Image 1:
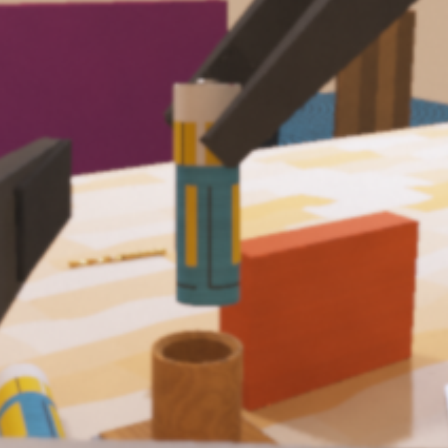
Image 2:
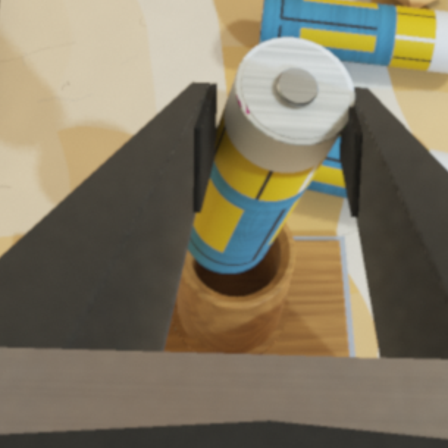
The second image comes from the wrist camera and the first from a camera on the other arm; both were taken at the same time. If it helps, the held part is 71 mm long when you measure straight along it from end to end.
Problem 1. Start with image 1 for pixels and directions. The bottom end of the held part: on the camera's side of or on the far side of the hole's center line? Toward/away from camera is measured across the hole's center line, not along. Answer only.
camera's side
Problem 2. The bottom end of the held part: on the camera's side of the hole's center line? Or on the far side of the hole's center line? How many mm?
camera's side, 1.7 mm
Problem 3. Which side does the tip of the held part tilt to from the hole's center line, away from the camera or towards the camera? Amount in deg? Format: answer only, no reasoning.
towards, 8°
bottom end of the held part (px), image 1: (207, 301)
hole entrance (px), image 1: (197, 346)
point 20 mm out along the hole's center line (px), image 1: (197, 289)
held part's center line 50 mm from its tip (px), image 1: (207, 147)
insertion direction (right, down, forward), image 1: [-0.03, 0.97, 0.24]
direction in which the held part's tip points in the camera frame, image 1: [-0.01, 0.99, 0.10]
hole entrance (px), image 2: (236, 250)
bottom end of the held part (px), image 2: (226, 231)
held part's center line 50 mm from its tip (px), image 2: (271, 139)
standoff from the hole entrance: 16.6 mm
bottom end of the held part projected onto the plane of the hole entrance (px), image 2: (224, 258)
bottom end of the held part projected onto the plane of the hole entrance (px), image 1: (207, 348)
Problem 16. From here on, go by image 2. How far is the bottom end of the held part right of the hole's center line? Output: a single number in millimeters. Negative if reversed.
-2.9
